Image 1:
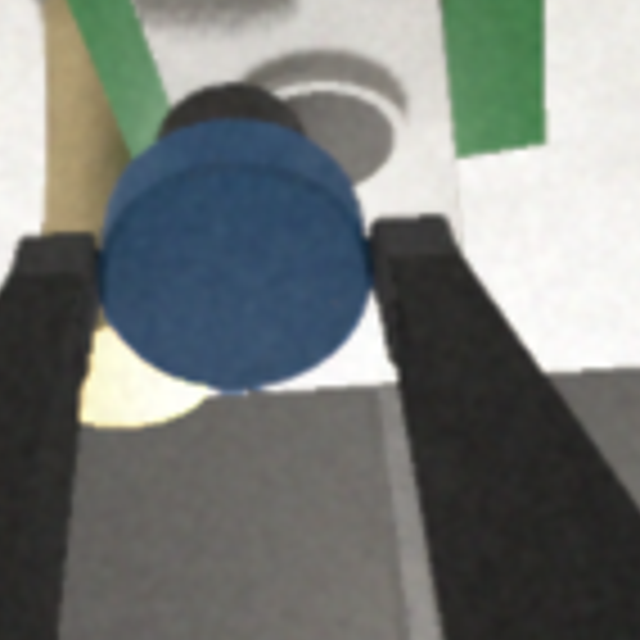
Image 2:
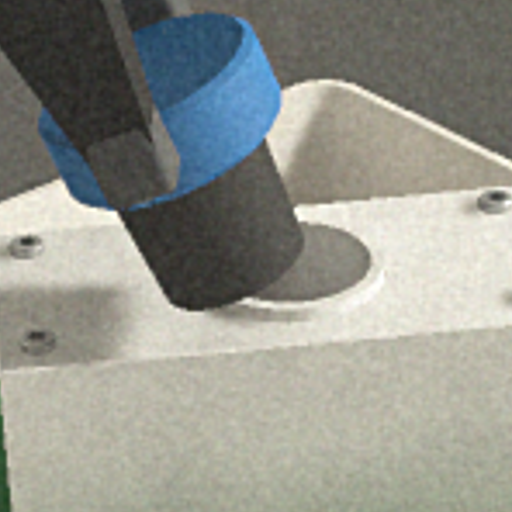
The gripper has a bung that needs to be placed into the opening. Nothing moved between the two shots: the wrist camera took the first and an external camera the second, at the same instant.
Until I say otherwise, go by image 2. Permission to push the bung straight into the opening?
No. Tilt the bung's rear end 21 deg right, pivoting on its leading end. Shift the bung 7.4 mm right and 11.0 mm to the far side. Then push it straight in.

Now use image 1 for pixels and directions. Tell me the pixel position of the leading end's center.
(231, 152)

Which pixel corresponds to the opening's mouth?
(315, 146)

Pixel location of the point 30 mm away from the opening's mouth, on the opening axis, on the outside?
(336, 341)

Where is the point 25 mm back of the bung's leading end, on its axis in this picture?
(234, 264)

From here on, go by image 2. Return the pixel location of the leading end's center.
(234, 264)

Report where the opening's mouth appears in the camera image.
(291, 261)

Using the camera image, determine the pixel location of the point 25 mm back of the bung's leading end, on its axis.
(155, 102)

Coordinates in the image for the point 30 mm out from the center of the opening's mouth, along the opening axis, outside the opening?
(286, 55)

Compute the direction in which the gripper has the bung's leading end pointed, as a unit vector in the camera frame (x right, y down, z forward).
[0.43, 0.78, 0.46]

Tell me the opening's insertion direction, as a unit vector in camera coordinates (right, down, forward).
[0.08, 0.84, 0.54]

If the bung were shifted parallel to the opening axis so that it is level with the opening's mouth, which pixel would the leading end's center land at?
(235, 305)

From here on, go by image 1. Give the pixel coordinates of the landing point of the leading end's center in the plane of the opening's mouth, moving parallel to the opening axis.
(229, 115)
